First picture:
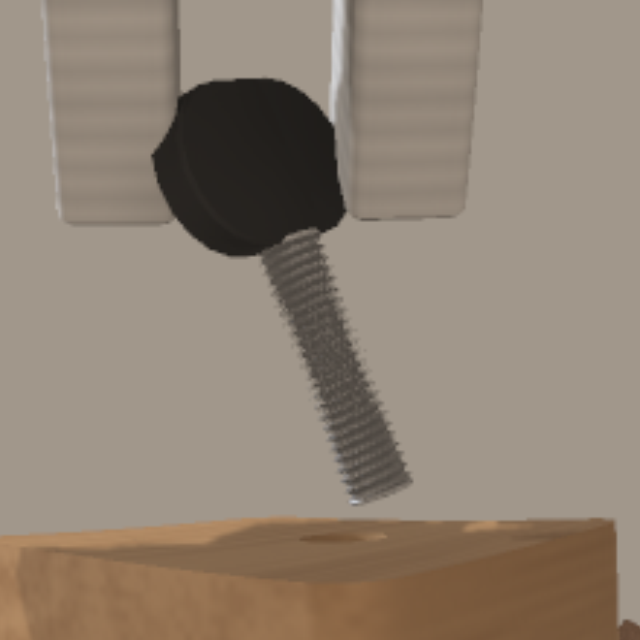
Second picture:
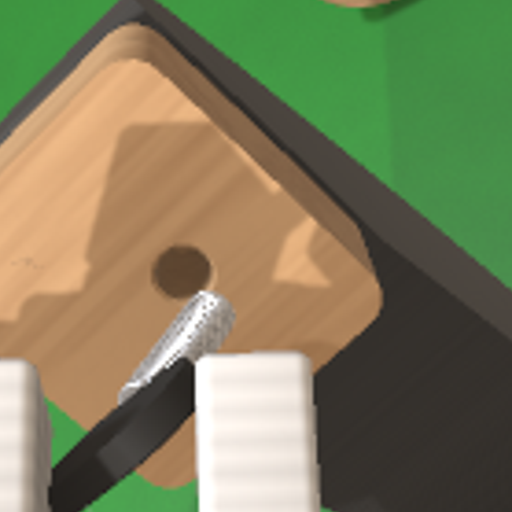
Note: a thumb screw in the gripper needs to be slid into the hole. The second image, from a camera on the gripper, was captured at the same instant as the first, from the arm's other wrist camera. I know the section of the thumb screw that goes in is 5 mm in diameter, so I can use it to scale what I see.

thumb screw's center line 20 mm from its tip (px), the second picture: (142, 409)
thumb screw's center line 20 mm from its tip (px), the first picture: (285, 236)
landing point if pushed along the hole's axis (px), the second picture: (210, 300)
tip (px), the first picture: (382, 494)
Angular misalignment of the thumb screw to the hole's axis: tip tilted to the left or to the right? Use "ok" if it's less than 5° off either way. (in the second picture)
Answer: right
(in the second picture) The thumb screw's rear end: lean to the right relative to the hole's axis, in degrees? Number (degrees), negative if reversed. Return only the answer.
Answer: -19
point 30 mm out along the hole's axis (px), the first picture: (328, 142)
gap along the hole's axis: 3.3 mm
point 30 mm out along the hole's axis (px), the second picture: (187, 417)
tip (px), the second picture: (211, 313)
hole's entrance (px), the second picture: (183, 275)
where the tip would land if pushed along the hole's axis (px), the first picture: (383, 539)
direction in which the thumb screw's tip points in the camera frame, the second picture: [0.28, -0.47, 0.84]
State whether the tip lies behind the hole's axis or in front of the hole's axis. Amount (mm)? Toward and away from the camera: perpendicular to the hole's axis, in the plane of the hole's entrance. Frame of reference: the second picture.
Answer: 2.8 mm behind
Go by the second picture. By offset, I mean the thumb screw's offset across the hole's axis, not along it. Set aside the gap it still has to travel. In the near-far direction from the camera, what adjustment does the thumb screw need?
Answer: Move it nearer the camera.
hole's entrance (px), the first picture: (342, 537)
